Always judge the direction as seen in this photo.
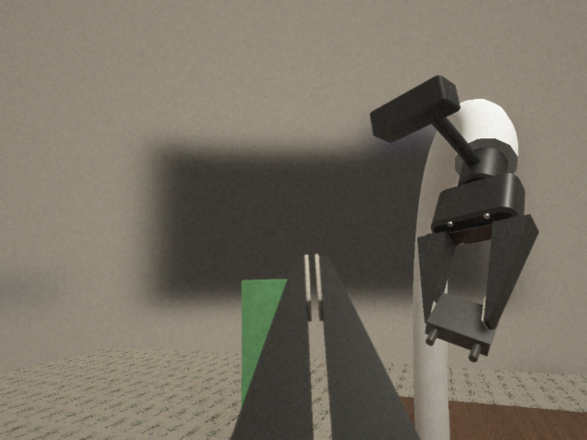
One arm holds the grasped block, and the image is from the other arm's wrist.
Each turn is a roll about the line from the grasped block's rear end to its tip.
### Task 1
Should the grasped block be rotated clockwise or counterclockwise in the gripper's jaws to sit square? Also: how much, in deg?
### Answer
27.5° counterclockwise
